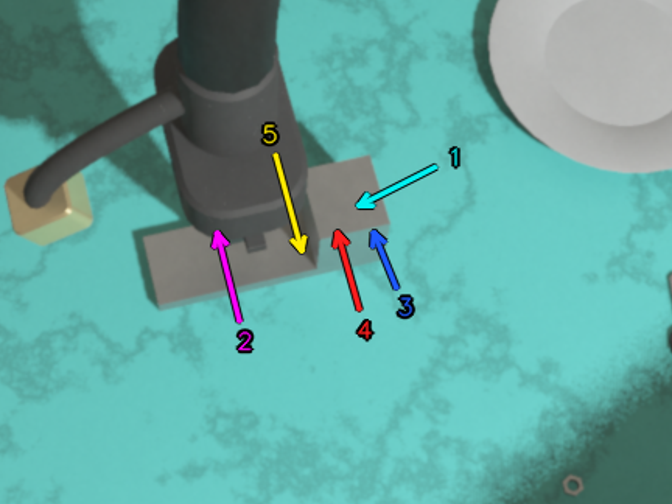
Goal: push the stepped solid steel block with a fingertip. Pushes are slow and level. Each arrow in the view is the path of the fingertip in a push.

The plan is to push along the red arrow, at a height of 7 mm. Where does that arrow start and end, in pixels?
From [359, 309] to [337, 232]

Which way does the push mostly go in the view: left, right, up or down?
up

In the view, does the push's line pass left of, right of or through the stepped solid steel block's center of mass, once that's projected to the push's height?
Right of it

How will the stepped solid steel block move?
It slides, and turns counterclockwise by about 20° (seen from above).
